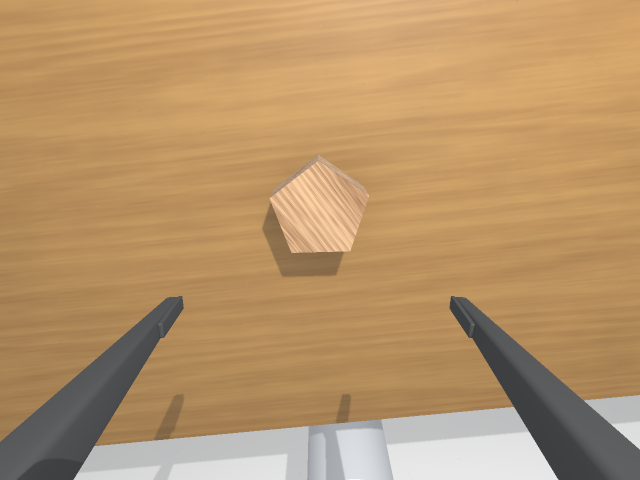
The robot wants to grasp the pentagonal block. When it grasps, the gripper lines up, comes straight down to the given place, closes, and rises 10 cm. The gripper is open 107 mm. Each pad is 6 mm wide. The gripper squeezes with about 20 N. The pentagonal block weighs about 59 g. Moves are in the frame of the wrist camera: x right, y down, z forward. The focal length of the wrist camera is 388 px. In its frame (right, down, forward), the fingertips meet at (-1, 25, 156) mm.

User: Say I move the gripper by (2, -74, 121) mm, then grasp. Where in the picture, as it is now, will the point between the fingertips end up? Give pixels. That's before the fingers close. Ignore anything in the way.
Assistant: (321, 171)

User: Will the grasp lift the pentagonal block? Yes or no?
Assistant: No

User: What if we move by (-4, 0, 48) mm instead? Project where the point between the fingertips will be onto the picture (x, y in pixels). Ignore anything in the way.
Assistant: (309, 287)

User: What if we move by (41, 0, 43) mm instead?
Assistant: (396, 288)

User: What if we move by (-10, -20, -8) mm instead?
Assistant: (291, 253)

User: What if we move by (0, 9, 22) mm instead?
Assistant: (317, 313)
